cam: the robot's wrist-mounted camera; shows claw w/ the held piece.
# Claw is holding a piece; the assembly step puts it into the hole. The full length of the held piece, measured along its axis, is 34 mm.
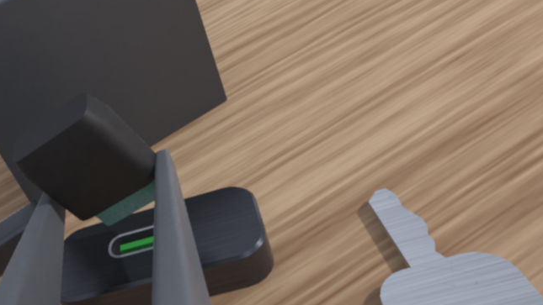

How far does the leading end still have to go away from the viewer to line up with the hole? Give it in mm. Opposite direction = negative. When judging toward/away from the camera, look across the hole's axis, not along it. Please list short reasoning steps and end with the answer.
Leading end at [135, 202], hole at [148, 238]
Gap along the axis ≈ 10.1 mm
Pushed straight in, it lands at [148, 228]
Its miss has a component of 8.8 px away from the viewer
Scale that way ≈ 2.37 px/mm
Offset = 8.8 / 2.37 = 3.7 mm
Answer: -3.7

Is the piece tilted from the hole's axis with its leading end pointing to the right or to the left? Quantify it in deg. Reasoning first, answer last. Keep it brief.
Leading end at [135, 202]
30 mm back along its center line: [59, 136]
If it were straight, that would be at [91, 112]
The difference has a component of 39.4 px to the left
At about 4.18 px/mm, that's 39.4 / 4.18 = 9.4 mm
Its tail end leans asin(9.4 / 30) = 18° that way, so its leading end points to the right
Answer: Right, 18 degrees
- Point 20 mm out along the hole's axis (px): [121, 184]
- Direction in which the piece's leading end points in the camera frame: [0.61, 0.58, 0.54]
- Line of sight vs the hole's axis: 49 degrees
